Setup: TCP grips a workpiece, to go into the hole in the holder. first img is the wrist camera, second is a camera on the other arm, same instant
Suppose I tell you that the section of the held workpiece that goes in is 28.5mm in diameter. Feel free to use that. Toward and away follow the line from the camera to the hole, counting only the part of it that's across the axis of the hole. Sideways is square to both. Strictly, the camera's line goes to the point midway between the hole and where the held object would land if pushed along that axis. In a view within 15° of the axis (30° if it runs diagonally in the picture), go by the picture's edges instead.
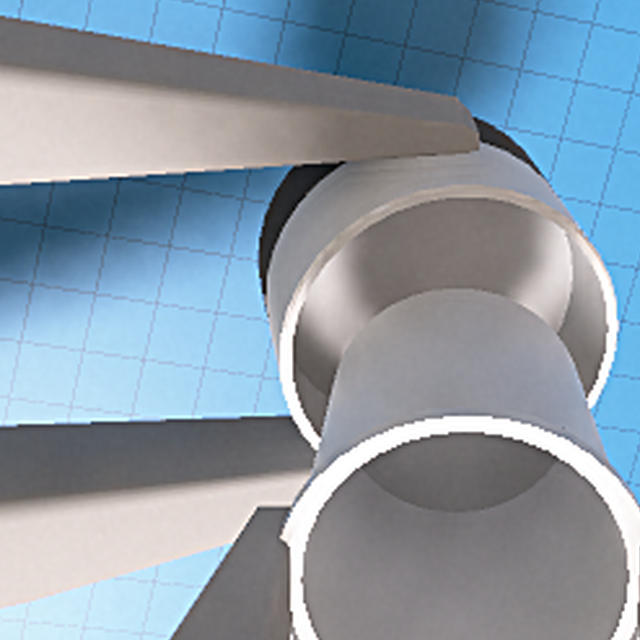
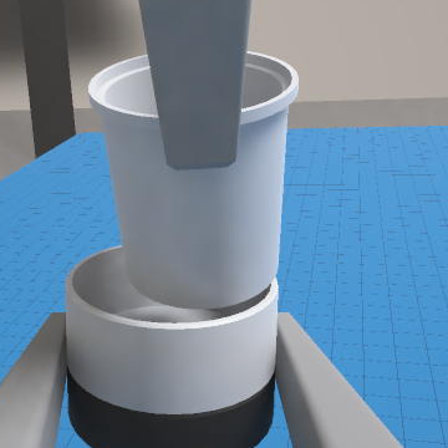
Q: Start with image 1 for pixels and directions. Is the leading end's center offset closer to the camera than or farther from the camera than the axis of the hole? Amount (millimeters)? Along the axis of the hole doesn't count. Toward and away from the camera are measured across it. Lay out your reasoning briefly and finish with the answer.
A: Image 1: leading end at [456, 404], hole at [452, 347]
Image 2: leading end at [201, 262], hole at [171, 277]
Let g be the gap along the axis, d the offset away from image 1's camera, and s the offset to the right in image 1
s ≈ -2.2 mm
In image 1 it looks 6.0 mm out along the axis: 0.52 g + 0.85 d + 0.01 s = 6.0
In image 2 it looks 2.8 mm out along the axis: 0.92 g + 0.15 d + 0.36 s = 2.8
Solving: g = 3.1 mm, d = 5.2 mm
Answer: farther, 5.2 mm
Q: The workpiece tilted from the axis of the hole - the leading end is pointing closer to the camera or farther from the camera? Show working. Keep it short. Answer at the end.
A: Leading end at [456, 404]
30 mm back along its center line: [463, 552]
If it were straight, that would be at [524, 567]
The difference has a component of 33.9 px closer to the camera
At about 8.55 px/mm, that's 33.9 / 8.55 = 4.0 mm
Its tail end leans asin(4.0 / 30) = 8° that way, so its leading end points farther from the camera
Answer: farther
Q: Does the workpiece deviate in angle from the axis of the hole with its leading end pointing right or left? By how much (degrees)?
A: right, 9 degrees
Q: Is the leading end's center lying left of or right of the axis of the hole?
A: left
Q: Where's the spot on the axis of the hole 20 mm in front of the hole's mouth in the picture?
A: [494, 441]
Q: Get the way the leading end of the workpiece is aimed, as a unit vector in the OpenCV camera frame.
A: [0.00, -0.27, 0.96]
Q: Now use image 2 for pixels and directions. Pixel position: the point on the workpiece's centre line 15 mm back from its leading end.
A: [197, 191]
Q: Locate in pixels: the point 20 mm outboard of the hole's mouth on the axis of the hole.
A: [171, 174]
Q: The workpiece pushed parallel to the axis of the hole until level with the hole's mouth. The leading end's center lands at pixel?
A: [201, 277]
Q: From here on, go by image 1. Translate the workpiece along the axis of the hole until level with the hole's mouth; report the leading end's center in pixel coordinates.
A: [450, 390]
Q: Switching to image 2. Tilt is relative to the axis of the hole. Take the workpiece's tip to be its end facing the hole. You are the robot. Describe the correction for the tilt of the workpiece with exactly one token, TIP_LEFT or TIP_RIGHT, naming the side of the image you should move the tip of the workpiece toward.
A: TIP_LEFT
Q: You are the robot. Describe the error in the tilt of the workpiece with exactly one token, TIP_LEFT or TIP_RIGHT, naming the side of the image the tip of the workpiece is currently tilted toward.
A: TIP_RIGHT
